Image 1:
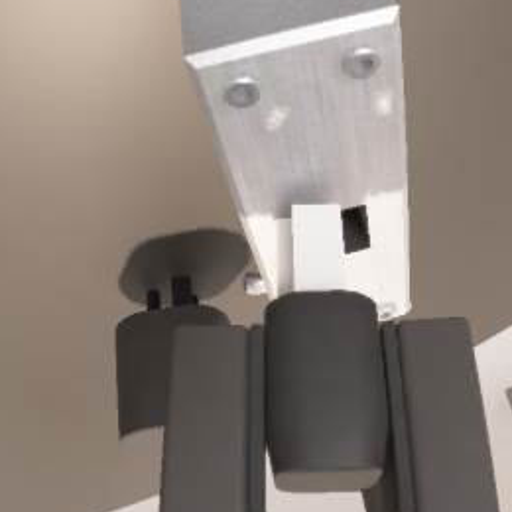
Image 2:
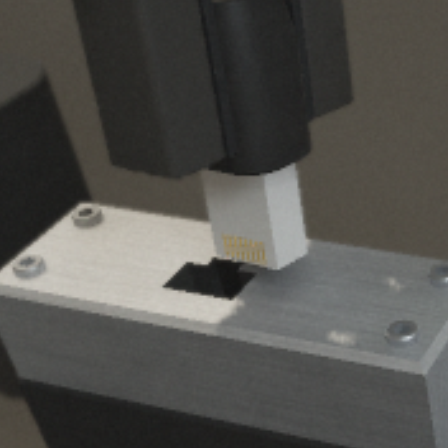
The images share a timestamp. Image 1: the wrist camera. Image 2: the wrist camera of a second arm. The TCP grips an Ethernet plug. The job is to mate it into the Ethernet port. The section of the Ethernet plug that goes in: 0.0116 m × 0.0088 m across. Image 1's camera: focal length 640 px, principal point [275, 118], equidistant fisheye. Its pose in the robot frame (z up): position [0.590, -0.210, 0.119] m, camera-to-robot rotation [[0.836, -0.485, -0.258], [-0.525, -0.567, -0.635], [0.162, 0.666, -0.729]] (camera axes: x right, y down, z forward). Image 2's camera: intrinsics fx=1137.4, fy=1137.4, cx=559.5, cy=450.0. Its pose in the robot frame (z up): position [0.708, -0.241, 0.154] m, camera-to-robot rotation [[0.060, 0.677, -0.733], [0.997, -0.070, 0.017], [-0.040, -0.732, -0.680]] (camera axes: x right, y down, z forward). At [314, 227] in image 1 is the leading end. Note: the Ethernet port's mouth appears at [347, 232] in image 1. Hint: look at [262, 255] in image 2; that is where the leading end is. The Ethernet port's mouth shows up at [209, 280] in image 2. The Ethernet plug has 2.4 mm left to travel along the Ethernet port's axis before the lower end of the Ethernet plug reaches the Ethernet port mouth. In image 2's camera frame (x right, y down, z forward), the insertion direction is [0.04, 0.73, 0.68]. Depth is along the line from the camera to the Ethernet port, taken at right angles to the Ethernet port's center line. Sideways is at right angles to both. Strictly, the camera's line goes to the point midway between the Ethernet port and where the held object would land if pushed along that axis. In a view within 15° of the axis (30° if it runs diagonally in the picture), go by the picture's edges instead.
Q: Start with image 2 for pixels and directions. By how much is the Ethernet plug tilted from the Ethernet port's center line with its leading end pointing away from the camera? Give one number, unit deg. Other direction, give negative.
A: -8
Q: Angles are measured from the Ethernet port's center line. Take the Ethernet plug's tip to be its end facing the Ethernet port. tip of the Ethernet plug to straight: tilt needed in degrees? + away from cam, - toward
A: +8°
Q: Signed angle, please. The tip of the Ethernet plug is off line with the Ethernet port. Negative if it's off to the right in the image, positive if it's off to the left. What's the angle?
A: 5°
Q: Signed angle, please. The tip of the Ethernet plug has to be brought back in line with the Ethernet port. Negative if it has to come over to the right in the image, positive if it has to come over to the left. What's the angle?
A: -5°
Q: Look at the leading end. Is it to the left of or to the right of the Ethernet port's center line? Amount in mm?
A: 8.3 mm right
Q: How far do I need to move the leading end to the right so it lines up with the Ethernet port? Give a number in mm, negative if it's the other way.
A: -8.3
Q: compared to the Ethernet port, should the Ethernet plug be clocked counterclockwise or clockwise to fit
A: counterclockwise
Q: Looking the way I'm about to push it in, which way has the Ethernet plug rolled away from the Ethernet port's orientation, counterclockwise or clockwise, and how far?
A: Clockwise, 9°.
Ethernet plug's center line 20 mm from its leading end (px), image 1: [321, 354]
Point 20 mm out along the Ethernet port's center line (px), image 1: [380, 344]
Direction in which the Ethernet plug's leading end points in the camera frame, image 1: [-0.01, -0.71, 0.70]
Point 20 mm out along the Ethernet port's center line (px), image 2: [172, 156]
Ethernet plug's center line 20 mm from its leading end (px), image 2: [239, 119]
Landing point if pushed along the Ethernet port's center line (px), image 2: [265, 269]
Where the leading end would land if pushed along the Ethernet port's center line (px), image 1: [310, 214]
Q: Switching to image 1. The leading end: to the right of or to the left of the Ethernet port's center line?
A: Left
